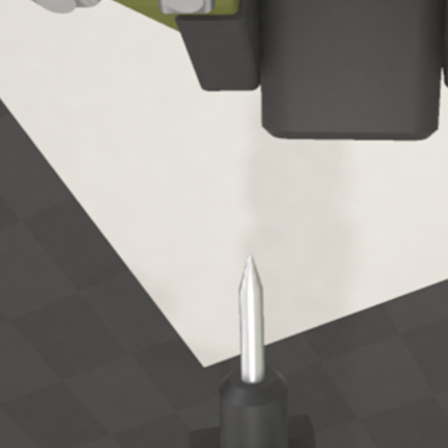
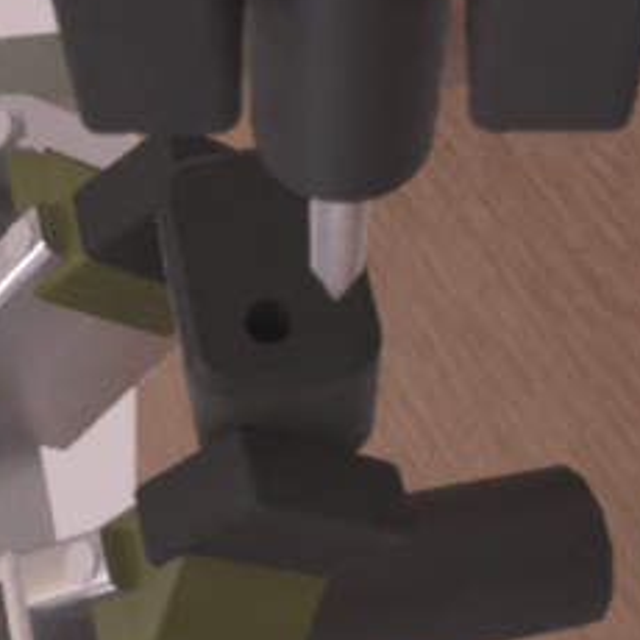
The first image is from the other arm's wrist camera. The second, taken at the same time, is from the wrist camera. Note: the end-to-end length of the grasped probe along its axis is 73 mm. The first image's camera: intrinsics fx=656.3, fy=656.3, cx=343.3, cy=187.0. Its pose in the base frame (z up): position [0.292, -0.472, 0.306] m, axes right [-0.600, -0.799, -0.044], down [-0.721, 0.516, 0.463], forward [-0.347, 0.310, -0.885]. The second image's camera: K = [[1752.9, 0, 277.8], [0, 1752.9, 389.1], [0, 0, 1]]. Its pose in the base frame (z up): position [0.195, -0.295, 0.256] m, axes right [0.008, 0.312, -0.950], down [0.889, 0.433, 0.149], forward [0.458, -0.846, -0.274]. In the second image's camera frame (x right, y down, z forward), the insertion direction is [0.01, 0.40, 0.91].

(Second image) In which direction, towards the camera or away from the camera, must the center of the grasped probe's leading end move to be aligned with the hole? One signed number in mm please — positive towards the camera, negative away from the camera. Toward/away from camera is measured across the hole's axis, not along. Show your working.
The second image: leading end at (336, 296), hole at (269, 321)
The first image: leading end at (250, 254), hole at (306, 130)
Let g be the gap along the axis, d the offset away from the second image's camera, and s the offset to the right in the second image
s ≈ 5.9 mm
In the second image it looks 1.8 mm out along the axis: 0.44 g + 0.9 d - 0.04 s = 1.8
In the first image it looks 21.4 mm out along the axis: 0.98 g - 0.03 d - 0.19 s = 21.4
Solving: g = 22.7 mm, d = -8.8 mm
So: -8.8
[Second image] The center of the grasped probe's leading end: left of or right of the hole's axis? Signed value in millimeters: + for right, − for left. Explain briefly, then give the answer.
Leading end at (336, 296), hole at (269, 321)
Gap along the axis ≈ 22.7 mm
Pushed straight in, it lands at (332, 406)
Its miss has a component of 62.7 px right
Scale that way ≈ 10.59 px/mm
Offset = 62.7 / 10.59 = 5.9 mm
So: +5.9
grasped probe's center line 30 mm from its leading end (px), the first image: (253, 405)
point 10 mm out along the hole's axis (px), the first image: (306, 191)
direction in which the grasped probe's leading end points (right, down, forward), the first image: [0.02, -0.96, -0.28]
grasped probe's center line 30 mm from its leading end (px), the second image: (344, 90)
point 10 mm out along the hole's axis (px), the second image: (267, 272)
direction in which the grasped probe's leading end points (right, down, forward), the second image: [0.01, 0.40, 0.92]
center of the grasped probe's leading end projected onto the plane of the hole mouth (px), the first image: (247, 125)
